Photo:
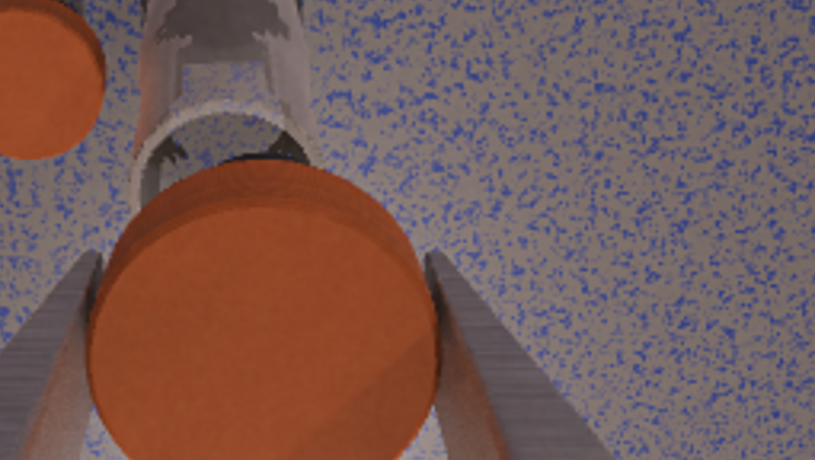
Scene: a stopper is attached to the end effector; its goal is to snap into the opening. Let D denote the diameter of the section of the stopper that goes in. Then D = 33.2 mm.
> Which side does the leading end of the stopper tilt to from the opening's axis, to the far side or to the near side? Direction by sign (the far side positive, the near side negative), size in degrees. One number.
5

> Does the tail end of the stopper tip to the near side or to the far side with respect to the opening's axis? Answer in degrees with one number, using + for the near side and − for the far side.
5

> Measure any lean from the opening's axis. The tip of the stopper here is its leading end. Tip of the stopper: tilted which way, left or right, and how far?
2° to the right

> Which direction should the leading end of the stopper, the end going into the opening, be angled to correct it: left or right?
left

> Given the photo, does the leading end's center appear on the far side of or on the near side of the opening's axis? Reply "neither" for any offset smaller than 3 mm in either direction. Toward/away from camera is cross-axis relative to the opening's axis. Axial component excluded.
near side

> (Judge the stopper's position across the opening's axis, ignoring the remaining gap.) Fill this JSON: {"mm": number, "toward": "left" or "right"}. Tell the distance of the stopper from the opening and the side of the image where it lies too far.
{"mm": 6, "toward": "right"}

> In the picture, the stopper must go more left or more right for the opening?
More left

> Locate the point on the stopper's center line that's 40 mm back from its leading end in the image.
(263, 347)

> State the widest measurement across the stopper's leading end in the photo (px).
176 px

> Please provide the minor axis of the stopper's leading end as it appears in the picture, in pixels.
163 px

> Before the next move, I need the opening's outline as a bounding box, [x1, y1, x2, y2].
[139, 112, 316, 274]

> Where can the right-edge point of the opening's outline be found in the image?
(317, 191)

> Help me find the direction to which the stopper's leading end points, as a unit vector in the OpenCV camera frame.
[0.00, -0.43, 0.90]

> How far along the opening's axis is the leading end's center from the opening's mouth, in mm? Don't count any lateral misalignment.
27 mm

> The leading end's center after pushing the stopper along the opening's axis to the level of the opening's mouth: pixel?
(257, 172)

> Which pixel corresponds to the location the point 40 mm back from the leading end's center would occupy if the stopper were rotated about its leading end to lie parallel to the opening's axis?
(276, 369)

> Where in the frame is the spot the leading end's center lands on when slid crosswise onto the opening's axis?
(231, 264)

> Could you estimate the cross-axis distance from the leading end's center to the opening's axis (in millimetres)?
7 mm
